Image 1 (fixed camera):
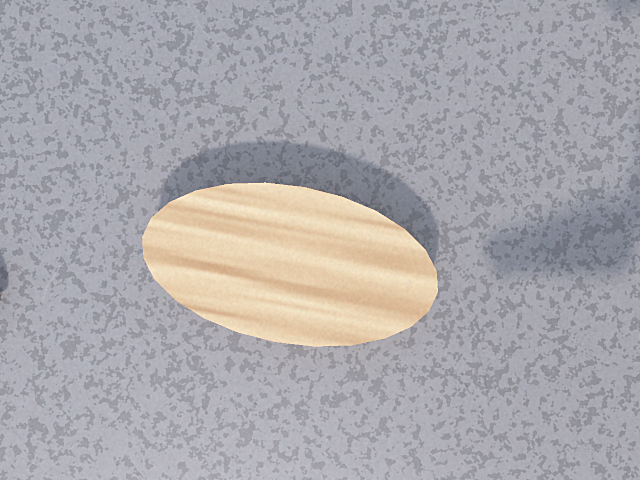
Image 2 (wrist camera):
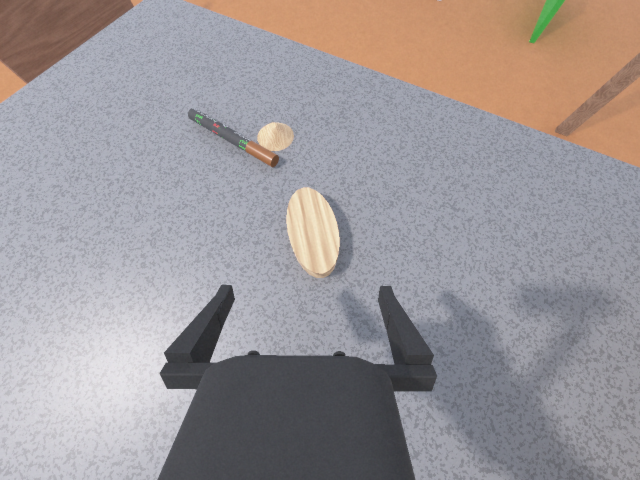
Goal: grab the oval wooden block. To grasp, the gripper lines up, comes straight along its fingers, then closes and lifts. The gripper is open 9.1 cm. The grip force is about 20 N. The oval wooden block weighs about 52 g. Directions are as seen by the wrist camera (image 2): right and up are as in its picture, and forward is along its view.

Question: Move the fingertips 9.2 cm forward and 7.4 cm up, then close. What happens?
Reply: The fingers miss it, and close on air.

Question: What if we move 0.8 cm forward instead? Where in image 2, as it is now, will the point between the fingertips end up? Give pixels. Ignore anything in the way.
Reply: [306, 290]

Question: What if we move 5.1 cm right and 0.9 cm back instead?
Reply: [390, 296]

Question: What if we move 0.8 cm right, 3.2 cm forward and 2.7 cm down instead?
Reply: [319, 319]

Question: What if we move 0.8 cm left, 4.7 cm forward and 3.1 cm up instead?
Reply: [299, 242]
